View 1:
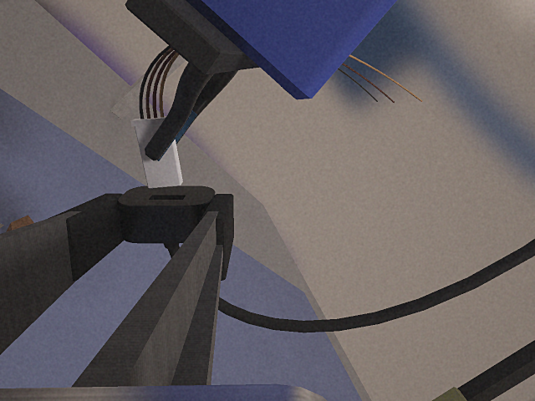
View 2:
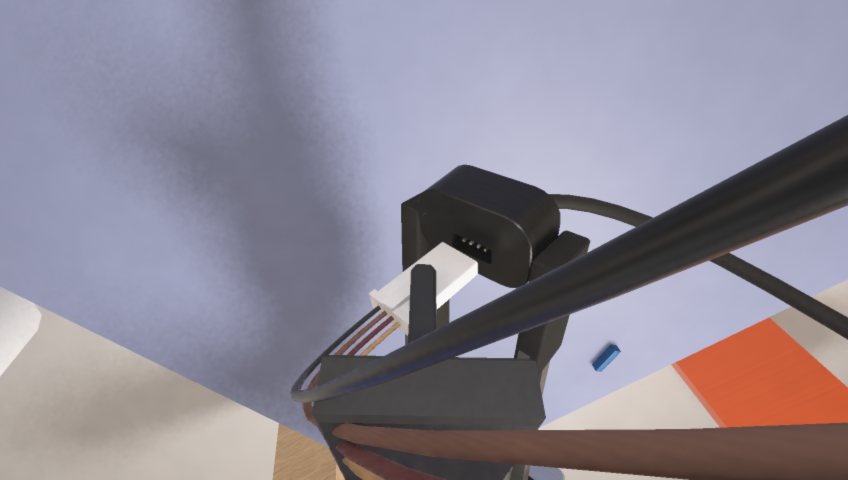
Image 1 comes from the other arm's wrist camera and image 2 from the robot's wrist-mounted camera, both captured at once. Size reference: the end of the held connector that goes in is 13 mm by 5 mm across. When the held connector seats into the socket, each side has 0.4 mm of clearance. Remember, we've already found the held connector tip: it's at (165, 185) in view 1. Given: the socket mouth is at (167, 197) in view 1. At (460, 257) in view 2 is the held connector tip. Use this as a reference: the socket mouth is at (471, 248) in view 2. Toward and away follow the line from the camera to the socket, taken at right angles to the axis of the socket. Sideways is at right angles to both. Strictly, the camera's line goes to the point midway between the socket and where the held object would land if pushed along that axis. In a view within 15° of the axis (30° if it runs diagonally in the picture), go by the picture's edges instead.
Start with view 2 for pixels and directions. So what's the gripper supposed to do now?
Swing the held connector's tail end 3.8° down in the image and 4.1° towards the camera, pivoting on its leading end. Then push it straight in.

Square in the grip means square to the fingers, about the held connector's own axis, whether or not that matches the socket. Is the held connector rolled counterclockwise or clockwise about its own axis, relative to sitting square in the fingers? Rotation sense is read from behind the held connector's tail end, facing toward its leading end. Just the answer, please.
Counterclockwise

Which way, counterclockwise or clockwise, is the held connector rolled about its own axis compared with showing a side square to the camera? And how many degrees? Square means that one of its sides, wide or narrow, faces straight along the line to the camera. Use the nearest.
35.7° counterclockwise

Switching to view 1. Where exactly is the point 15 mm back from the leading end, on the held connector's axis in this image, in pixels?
(158, 148)

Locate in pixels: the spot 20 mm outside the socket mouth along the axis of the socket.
(163, 148)

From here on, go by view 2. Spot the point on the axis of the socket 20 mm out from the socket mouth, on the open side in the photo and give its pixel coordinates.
(426, 290)

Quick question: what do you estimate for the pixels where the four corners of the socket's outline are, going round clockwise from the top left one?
(451, 232), (491, 249), (491, 265), (452, 246)

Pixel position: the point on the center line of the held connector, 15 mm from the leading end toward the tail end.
(422, 288)

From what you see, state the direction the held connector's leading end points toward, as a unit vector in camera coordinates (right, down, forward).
[0.71, -0.52, 0.48]

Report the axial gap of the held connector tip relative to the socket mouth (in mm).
5.0

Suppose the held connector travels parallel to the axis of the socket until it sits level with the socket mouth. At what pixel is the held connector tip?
(470, 247)

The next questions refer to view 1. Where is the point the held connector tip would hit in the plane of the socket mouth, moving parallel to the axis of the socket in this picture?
(166, 197)

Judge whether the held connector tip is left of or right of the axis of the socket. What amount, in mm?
0.2 mm left
